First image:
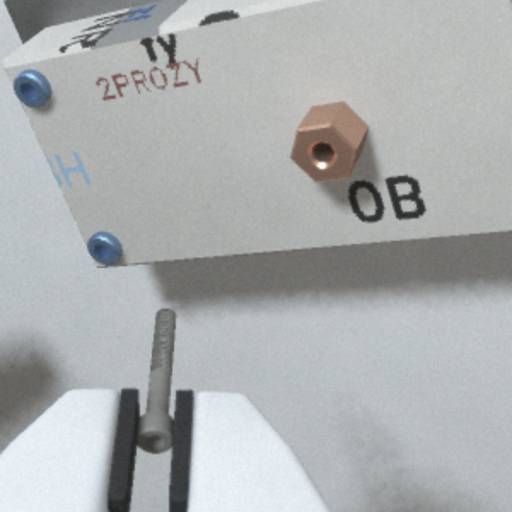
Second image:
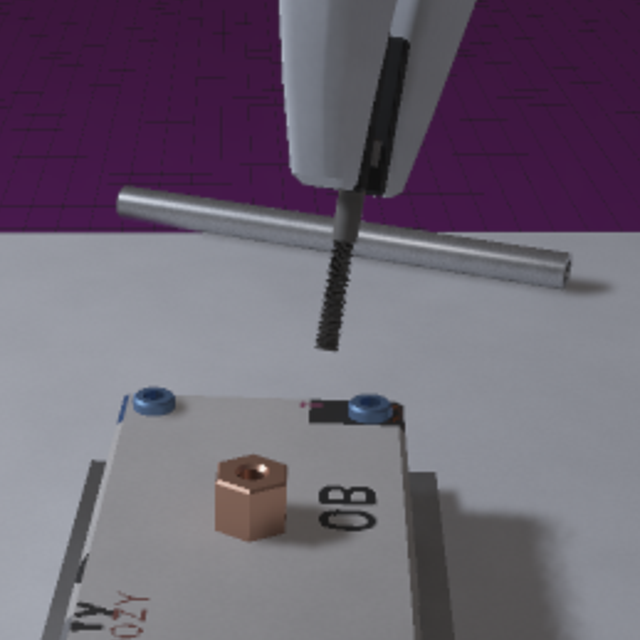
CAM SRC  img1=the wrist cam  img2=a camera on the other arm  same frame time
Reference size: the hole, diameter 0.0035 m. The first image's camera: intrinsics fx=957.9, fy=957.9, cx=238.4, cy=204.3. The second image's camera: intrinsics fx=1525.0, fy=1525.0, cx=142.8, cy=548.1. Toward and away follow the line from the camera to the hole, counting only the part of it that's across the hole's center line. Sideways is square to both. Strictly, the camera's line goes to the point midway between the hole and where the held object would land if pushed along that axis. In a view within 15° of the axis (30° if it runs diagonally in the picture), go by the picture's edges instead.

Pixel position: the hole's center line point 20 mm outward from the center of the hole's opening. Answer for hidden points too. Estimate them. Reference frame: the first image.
(280, 225)

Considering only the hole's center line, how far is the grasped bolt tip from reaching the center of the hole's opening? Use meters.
0.0268 m

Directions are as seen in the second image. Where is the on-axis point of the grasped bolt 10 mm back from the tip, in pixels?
(340, 262)

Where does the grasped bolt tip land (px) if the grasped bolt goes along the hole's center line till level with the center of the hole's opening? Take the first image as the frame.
(232, 215)

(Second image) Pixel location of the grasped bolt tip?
(326, 349)

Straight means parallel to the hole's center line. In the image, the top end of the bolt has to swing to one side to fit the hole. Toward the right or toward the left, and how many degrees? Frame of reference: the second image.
Toward the left, 7°

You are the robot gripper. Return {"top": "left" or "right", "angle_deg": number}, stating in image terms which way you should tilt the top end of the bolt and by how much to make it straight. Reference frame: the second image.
{"top": "left", "angle_deg": 7}

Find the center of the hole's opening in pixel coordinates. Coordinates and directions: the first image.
(322, 154)

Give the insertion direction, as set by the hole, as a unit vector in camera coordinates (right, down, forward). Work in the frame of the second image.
[0.02, 0.85, 0.53]

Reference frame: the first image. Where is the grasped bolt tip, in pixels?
(166, 315)

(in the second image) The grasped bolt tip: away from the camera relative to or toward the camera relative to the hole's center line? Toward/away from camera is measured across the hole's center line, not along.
toward

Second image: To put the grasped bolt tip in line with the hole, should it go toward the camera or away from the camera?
away

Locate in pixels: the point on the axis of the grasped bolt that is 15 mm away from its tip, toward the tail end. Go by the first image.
(159, 390)

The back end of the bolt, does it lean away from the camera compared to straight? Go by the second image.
Yes

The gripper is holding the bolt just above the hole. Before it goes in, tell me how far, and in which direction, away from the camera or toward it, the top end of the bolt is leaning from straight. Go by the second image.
20 degrees, away from the camera

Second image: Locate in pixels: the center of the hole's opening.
(251, 471)

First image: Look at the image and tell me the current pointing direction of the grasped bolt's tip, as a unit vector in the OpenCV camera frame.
[0.00, -0.55, 0.83]

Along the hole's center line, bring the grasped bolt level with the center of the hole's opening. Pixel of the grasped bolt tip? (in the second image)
(316, 547)

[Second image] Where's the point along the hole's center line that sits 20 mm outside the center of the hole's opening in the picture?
(255, 335)
